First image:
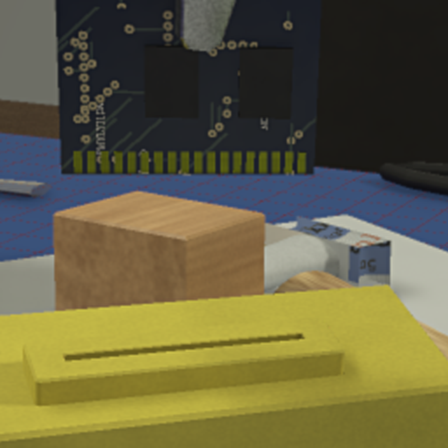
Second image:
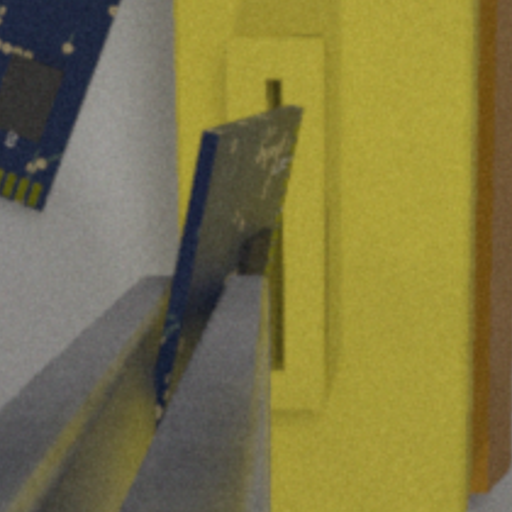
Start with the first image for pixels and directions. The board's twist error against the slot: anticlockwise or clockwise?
The twist error is clockwise.

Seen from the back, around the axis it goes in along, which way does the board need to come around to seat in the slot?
Counterclockwise

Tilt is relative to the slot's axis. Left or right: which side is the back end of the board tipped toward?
Left

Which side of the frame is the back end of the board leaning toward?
Left

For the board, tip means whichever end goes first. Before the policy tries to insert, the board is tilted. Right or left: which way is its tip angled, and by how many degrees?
Right, 2 degrees

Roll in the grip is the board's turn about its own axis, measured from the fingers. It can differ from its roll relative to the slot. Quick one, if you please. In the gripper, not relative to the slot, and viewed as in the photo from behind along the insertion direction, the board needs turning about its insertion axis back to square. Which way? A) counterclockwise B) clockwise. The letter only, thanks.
A

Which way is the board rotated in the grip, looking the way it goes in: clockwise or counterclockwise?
clockwise

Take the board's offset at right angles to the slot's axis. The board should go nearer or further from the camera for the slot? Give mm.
Nearer, 2.9 mm.

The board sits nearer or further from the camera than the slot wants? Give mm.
Further, 2.9 mm.

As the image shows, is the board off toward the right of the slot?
No

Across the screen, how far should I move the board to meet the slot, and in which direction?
0.9 mm to the right

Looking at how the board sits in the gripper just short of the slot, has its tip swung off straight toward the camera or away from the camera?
Its tip has swung 3° away from the camera.
